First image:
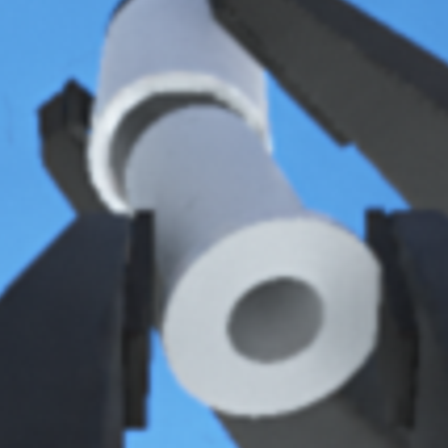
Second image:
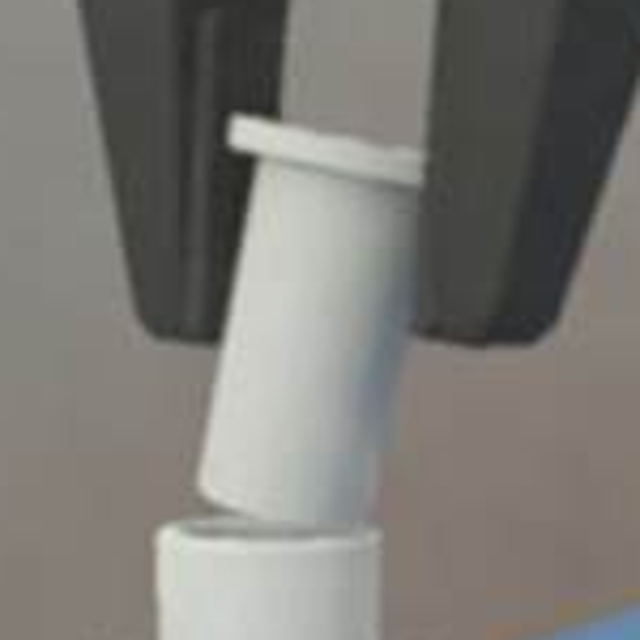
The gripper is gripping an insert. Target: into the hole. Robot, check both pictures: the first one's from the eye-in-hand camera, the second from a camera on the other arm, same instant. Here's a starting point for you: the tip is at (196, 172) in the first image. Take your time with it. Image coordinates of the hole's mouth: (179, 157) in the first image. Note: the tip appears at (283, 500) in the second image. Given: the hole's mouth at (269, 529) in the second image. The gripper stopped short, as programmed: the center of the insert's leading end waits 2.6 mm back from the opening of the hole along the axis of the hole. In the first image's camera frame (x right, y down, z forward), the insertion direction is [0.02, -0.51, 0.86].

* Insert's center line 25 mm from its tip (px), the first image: (264, 298)
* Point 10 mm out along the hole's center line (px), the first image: (178, 204)
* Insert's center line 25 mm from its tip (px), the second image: (350, 191)
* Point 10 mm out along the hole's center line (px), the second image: (270, 410)
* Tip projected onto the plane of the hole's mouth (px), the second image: (282, 531)
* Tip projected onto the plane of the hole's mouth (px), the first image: (196, 160)

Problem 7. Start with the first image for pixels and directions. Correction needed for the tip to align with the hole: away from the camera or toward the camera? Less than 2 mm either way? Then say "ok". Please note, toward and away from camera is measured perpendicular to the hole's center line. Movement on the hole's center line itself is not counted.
ok

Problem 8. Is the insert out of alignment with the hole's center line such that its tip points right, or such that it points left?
Left

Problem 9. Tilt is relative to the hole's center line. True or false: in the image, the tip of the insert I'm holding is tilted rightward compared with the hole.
False

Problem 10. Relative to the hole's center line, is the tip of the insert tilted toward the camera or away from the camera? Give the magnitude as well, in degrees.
0 degrees
